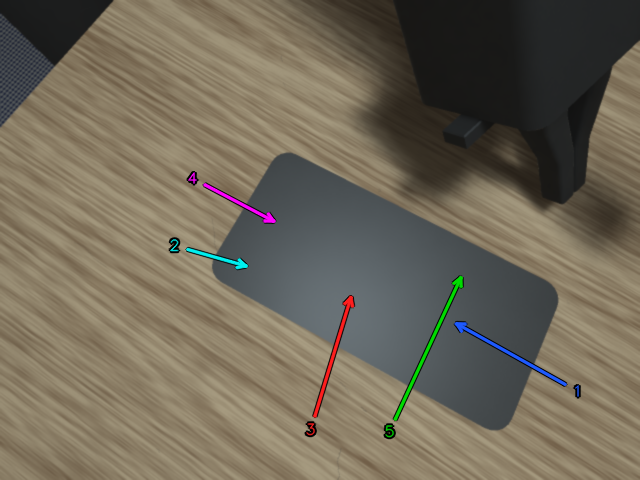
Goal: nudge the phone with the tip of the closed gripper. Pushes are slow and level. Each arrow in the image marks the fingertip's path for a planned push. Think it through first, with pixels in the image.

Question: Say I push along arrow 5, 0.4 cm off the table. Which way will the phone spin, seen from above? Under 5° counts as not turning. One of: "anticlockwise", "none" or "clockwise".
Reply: Center of mass: (382, 282)
Path: (395, 419) to (460, 277)
Looking along the push, its line passes 3.4 cm right of the center of mass.
Pushing on the right turns it counterclockwise.
Answer: anticlockwise
